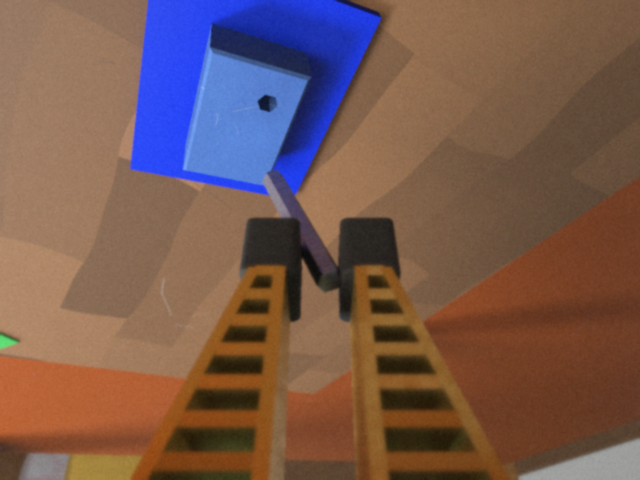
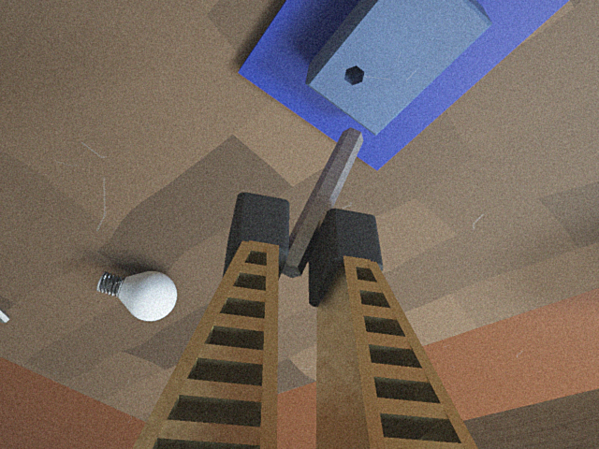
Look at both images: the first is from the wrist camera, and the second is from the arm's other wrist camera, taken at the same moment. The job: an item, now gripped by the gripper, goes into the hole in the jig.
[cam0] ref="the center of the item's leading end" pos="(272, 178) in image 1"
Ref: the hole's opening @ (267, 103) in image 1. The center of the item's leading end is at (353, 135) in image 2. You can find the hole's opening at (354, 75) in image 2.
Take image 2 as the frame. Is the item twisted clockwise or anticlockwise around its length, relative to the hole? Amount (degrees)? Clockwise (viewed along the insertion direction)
22 deg anticlockwise

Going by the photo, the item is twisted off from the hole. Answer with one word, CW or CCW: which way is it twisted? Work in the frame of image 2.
CCW

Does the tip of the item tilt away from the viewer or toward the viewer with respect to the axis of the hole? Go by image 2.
Toward

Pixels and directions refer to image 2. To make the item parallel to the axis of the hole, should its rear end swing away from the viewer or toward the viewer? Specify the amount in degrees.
9 deg toward

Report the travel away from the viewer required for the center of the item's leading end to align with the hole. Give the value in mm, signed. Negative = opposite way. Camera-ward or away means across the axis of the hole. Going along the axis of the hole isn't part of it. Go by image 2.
-0.2

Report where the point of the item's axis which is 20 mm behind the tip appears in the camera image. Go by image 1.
(294, 217)

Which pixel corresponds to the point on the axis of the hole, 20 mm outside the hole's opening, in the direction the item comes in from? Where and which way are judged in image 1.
(270, 143)

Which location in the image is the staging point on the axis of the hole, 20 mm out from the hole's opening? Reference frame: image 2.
(353, 106)

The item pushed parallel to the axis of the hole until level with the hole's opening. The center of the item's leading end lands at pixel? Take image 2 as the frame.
(354, 76)

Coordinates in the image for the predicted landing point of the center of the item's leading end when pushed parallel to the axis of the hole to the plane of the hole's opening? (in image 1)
(267, 103)

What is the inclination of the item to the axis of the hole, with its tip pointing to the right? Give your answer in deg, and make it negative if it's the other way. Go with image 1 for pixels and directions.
-13

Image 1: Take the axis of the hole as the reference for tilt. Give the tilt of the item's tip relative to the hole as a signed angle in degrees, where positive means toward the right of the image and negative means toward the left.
-13°
